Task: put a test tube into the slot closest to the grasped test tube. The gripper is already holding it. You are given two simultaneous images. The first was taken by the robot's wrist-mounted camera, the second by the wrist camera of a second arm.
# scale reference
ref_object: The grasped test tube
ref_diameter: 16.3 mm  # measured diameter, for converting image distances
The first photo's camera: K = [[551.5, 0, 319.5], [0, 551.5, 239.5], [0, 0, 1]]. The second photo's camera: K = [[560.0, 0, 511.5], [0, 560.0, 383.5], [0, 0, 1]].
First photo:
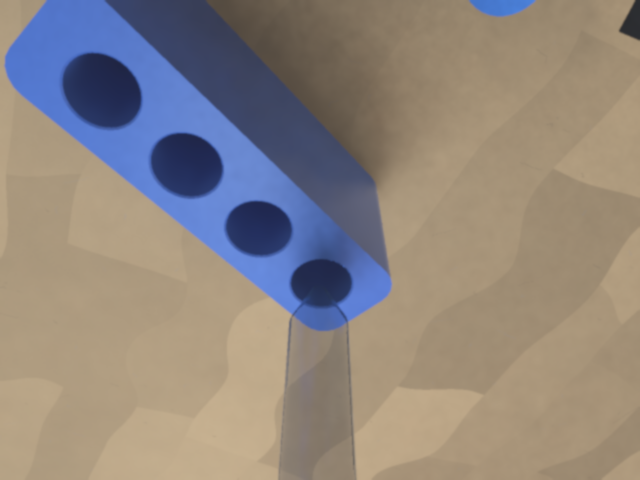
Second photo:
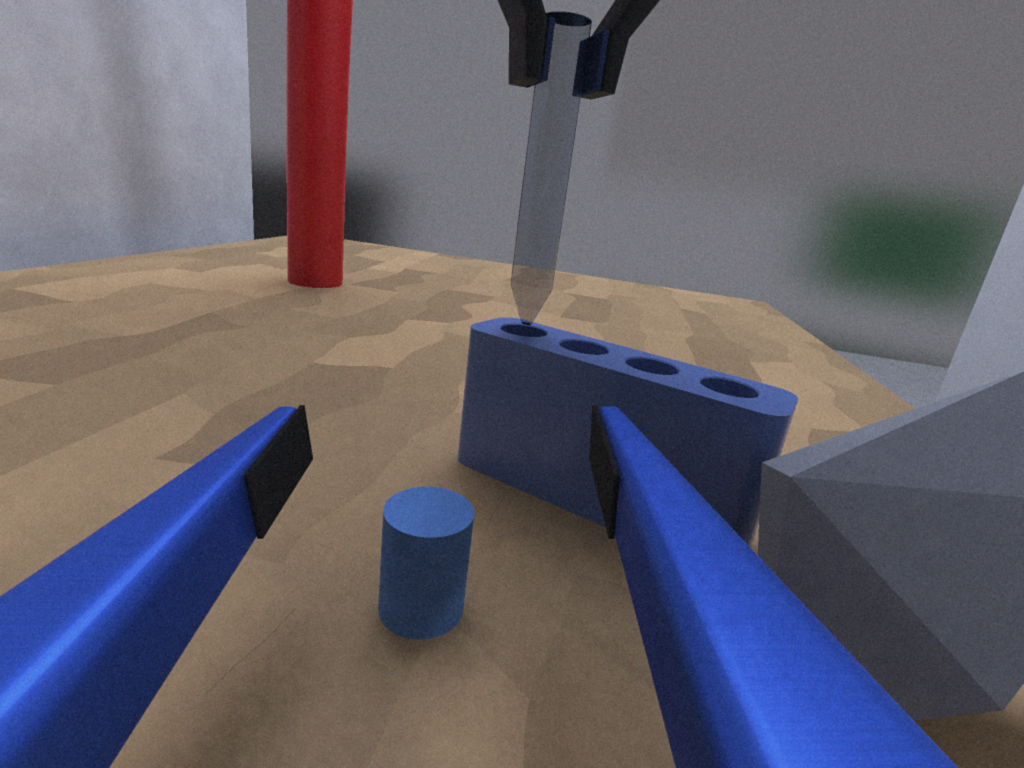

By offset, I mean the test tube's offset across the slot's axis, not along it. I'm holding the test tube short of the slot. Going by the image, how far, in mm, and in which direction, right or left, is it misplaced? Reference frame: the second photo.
0.6 mm, right
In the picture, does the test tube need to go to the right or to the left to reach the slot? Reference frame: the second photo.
It needs to go to the left.
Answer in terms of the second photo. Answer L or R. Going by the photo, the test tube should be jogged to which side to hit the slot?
L
